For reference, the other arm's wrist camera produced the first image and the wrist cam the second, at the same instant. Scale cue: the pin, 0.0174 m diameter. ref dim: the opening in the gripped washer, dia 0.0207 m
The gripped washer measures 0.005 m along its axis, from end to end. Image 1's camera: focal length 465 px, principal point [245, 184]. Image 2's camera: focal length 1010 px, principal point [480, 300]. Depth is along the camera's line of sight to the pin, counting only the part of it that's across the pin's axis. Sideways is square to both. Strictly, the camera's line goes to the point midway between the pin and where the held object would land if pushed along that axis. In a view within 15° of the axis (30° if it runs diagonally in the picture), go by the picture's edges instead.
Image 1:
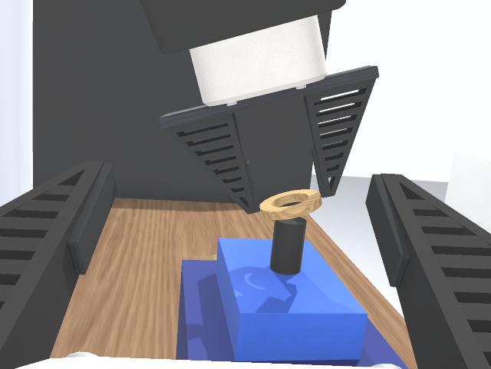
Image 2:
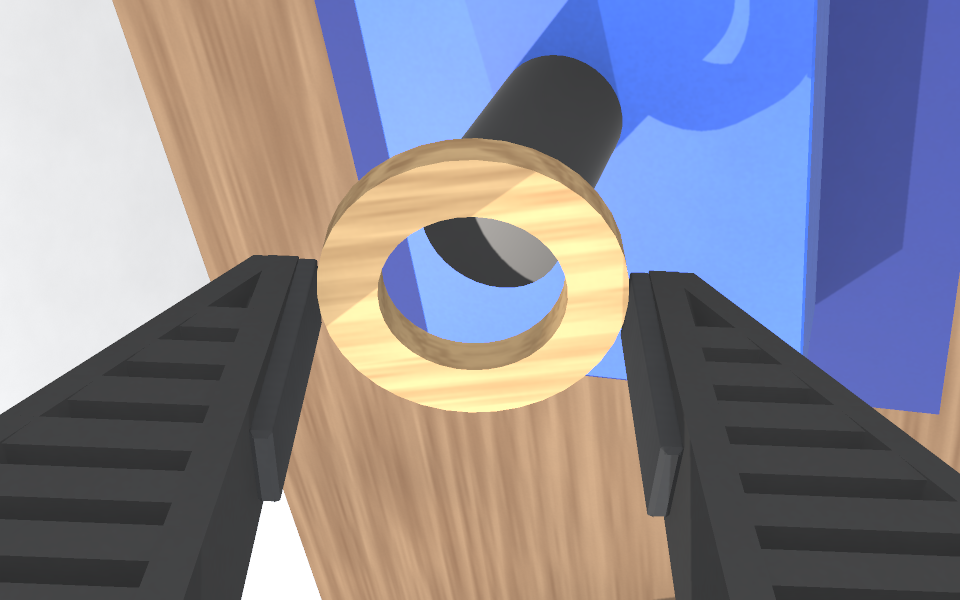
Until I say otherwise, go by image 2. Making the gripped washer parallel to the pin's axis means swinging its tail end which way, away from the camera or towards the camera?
Away
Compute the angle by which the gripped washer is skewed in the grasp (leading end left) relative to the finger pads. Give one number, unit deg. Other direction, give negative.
0
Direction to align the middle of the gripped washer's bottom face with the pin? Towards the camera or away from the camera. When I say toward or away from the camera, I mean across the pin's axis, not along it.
Towards
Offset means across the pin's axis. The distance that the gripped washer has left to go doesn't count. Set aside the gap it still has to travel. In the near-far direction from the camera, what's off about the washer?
It's too far from the camera.
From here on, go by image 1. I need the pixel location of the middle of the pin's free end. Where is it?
[290, 219]
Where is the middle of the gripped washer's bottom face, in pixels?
[291, 208]
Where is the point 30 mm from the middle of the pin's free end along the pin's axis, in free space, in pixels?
[297, 165]
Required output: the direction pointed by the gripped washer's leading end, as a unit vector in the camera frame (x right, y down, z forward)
[0.23, 0.94, 0.24]
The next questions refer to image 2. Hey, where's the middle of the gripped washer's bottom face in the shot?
[473, 271]
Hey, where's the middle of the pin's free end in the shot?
[490, 225]
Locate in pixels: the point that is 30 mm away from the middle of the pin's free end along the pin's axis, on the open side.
[384, 393]
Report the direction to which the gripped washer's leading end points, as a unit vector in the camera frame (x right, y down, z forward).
[0.02, -0.60, 0.80]
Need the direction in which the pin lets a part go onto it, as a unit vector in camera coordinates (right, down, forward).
[0.34, -0.58, 0.75]
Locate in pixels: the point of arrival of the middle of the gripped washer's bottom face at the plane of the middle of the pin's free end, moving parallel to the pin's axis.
[489, 246]
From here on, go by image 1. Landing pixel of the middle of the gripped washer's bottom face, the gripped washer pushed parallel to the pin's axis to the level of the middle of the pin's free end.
[290, 217]
